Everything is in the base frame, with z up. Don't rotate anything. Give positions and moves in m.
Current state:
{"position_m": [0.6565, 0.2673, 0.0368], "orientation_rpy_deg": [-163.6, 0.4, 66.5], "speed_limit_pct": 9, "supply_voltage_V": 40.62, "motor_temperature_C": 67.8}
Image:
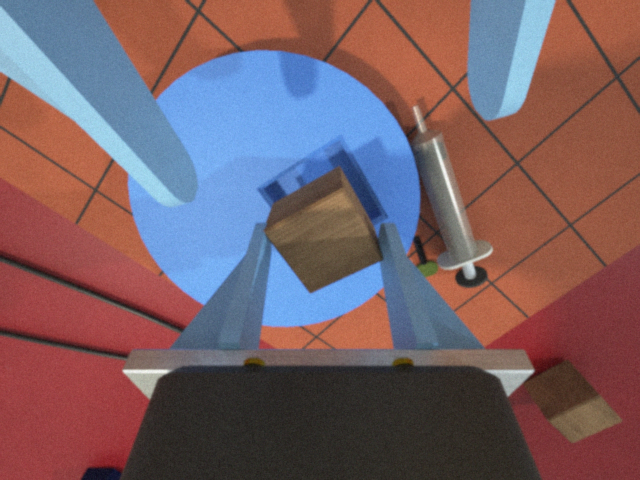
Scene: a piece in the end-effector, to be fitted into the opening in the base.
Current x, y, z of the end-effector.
[0.6565, 0.2673, 0.0368]
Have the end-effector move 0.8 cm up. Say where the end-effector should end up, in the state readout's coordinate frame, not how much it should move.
[0.6565, 0.2673, 0.0448]
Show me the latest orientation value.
[-163.6, 0.4, 66.5]
